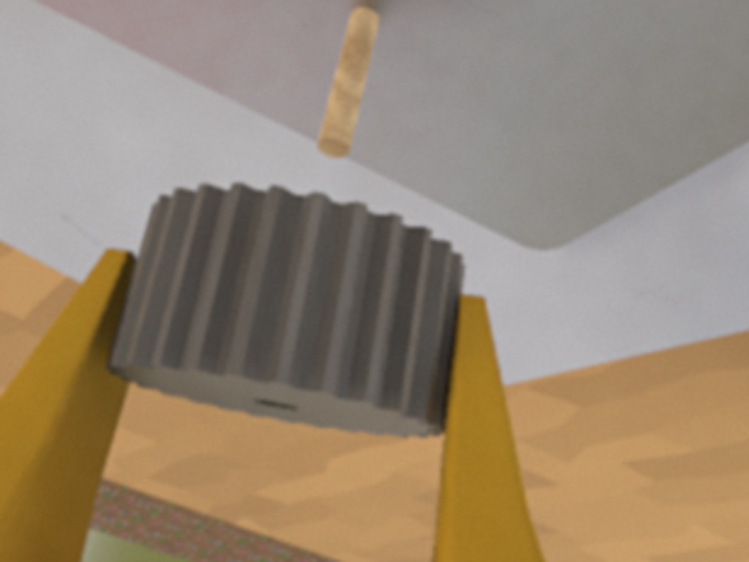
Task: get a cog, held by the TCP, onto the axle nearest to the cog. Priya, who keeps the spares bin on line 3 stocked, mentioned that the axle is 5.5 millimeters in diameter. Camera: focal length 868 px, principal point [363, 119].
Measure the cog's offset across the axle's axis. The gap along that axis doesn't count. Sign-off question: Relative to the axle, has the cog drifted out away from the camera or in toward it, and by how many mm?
In toward the camera, 1.4 mm

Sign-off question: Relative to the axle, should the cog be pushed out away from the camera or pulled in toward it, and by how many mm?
Out away from the camera, 1.4 mm

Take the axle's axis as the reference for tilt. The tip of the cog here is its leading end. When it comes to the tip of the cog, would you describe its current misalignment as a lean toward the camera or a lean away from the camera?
Toward

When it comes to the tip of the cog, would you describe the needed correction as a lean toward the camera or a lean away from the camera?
Away

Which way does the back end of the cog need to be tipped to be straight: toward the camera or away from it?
The back end needs to be tipped toward the camera.

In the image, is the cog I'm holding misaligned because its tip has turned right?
No
